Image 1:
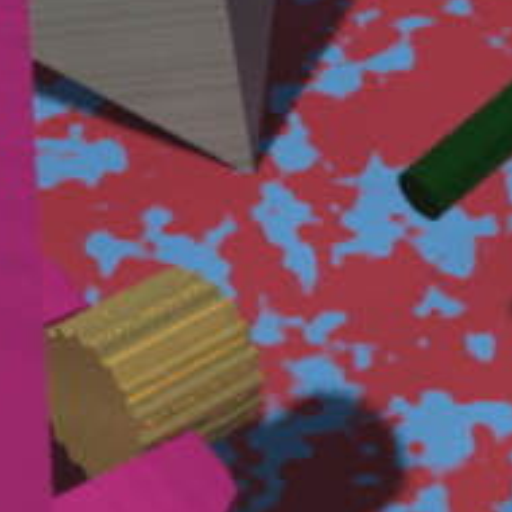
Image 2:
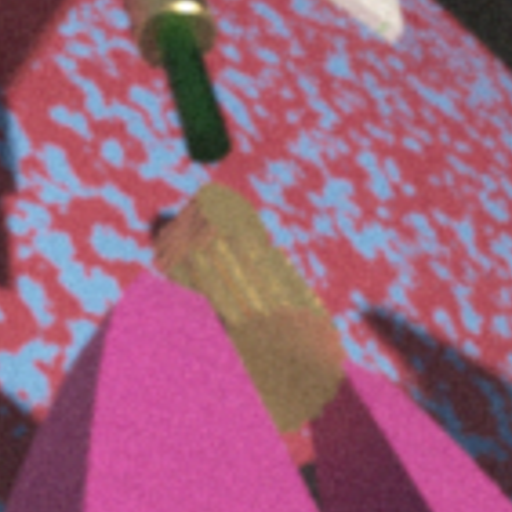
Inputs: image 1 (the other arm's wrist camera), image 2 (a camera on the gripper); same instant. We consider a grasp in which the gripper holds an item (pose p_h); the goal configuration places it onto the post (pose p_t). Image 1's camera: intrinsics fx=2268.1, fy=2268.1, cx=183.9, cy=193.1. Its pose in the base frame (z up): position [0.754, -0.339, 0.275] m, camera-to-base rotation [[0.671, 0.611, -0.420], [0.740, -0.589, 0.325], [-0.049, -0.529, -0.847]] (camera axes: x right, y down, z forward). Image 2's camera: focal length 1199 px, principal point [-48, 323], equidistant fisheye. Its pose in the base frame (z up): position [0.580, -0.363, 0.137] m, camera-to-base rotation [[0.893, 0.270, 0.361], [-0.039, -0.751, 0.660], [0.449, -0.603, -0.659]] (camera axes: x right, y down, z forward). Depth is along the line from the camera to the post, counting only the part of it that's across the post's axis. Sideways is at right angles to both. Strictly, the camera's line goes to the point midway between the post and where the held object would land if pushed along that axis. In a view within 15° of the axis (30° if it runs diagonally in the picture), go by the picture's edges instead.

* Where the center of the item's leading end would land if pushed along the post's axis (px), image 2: [186, 147]
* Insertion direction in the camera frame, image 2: [-0.04, -0.75, 0.66]
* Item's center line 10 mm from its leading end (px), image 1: [136, 383]
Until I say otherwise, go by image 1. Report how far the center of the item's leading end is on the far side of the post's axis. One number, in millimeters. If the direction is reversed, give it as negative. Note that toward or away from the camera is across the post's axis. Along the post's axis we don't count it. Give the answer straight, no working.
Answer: 2
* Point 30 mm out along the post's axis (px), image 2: [254, 305]
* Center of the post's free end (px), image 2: [209, 147]
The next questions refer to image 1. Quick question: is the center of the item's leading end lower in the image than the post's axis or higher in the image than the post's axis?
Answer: Higher
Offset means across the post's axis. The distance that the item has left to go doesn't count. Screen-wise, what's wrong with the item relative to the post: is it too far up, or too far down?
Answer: It's too far up on the screen.
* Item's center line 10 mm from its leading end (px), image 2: [253, 344]
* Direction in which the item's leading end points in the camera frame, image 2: [-0.11, -0.53, 0.84]
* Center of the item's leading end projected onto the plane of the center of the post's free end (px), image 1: [398, 186]
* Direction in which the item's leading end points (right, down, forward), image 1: [0.76, -0.37, 0.53]
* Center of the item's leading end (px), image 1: [207, 345]
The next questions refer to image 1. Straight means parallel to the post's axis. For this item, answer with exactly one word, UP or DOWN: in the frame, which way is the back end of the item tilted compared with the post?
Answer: UP
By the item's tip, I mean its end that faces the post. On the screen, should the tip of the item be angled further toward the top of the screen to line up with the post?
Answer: Yes
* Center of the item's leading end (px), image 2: [227, 301]
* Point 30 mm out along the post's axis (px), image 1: [220, 362]
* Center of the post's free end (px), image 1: [418, 197]
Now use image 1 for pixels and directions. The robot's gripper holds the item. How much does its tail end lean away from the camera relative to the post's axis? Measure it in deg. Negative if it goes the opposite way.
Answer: -14.4
